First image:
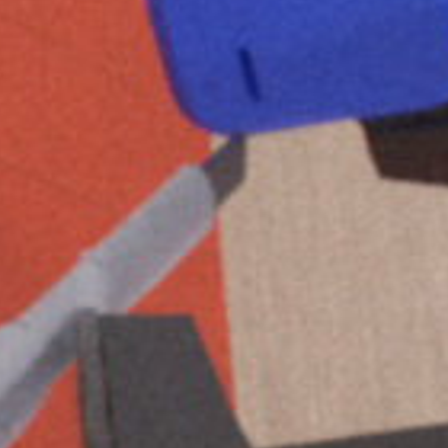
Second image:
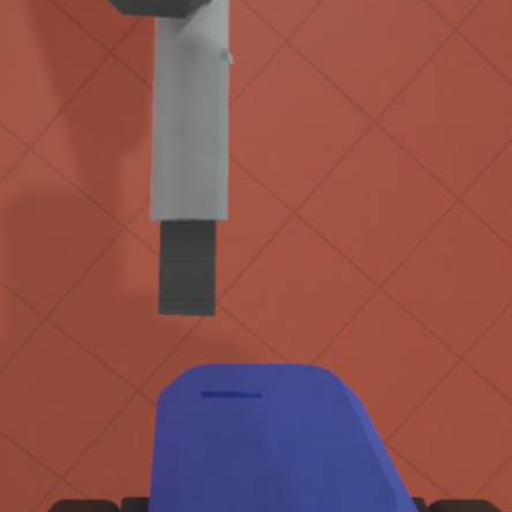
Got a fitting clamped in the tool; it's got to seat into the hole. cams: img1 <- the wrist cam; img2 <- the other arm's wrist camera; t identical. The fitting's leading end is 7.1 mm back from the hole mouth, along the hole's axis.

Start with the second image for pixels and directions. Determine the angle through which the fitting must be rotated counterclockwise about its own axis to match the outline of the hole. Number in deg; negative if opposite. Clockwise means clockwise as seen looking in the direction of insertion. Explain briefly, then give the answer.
Across its leading end, its midline runs from [159, 314] to [214, 316]
Matched to the hole, that would run from [157, 314] to [215, 316]
So it's rolled about 17° clockwise
Answer: 17

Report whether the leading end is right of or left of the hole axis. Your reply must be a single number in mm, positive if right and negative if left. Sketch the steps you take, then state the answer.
Leading end at [186, 315], hole at [231, 394]
Gap along the axis ≈ 7.1 mm
Pushed straight in, it lands at [186, 393]
Its miss has a component of 44.6 px left
Scale that way ≈ 11.54 px/mm
Offset = 44.6 / 11.54 = 3.9 mm
Answer: -3.9

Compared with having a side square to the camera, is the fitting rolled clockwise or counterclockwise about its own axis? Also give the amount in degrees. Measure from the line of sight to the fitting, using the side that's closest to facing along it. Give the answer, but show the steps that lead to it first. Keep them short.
Across its leading end, its midline runs from [159, 314] to [214, 316]
Square to the camera, that would run from [157, 314] to [215, 316]
So it's rolled about 17° clockwise
Answer: 17° clockwise

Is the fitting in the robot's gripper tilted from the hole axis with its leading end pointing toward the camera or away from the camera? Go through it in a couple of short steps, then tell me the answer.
If it were straight, the fitting would be seen about 68° from end-on
It's seen about 88° from end-on
Its back end leans 88 - 68 = 20° away from the camera, so its leading end points toward the camera
Answer: Toward

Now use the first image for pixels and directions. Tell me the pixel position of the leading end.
[243, 154]

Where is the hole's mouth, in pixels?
[249, 75]

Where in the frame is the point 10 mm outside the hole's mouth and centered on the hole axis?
[227, 129]

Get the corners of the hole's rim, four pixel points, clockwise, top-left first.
[236, 49], [248, 47], [262, 101], [250, 103]

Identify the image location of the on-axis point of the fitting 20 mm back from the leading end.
[114, 276]

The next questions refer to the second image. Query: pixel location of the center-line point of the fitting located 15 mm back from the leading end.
[189, 142]

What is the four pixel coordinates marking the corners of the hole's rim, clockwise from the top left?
[201, 391], [260, 391], [261, 397], [201, 397]

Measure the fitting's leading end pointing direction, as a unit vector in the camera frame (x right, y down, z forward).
[-0.02, 0.98, -0.18]

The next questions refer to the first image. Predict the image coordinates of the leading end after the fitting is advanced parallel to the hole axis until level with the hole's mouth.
[258, 116]

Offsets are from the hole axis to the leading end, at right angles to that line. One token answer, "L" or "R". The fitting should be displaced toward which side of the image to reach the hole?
L

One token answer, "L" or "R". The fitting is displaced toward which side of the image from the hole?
R
